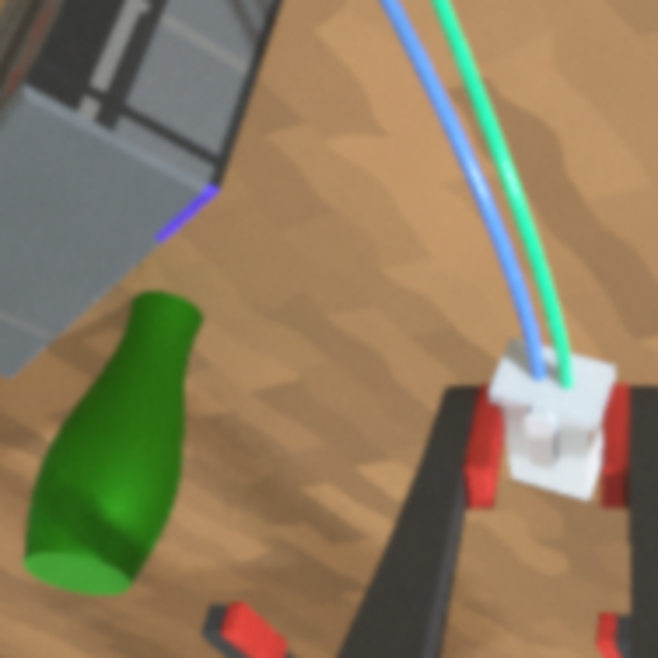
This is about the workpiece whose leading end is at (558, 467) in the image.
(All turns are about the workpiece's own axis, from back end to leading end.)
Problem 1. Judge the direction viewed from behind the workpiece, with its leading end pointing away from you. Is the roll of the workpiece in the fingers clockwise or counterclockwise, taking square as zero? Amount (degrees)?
Clockwise, 17 degrees
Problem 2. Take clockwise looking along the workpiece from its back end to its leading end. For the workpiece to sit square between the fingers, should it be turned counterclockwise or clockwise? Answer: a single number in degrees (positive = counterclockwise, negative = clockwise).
+17
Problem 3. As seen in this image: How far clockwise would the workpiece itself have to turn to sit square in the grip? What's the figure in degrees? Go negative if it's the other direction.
-17
